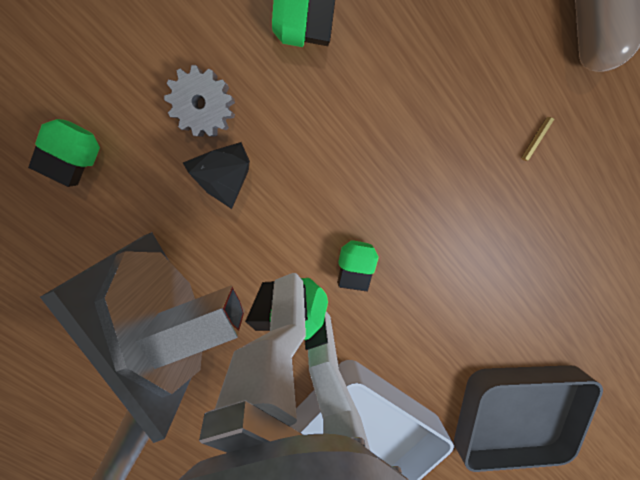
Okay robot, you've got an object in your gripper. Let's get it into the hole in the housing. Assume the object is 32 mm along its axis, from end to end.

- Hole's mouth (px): [234, 309]
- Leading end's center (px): [261, 308]
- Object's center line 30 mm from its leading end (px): [315, 307]
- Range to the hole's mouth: 16.4 cm
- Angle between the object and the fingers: 70°
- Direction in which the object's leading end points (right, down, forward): [-0.87, 0.13, 0.47]
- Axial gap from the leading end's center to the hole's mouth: 16.8 mm
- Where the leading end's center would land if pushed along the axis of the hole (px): [229, 321]
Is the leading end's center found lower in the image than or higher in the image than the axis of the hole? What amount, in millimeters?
Lower, 4.4 mm
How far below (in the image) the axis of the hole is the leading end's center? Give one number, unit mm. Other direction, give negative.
4.4
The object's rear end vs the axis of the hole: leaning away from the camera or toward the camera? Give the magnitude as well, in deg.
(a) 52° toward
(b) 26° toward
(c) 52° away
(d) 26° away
b
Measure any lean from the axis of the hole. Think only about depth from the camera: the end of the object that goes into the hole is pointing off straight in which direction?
Away from the camera
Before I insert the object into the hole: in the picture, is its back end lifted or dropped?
Dropped
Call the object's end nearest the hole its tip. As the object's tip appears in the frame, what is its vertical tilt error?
Tip tilted up
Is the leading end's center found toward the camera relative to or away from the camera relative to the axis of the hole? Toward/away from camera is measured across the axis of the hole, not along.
Toward
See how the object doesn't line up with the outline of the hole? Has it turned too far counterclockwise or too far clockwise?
counterclockwise
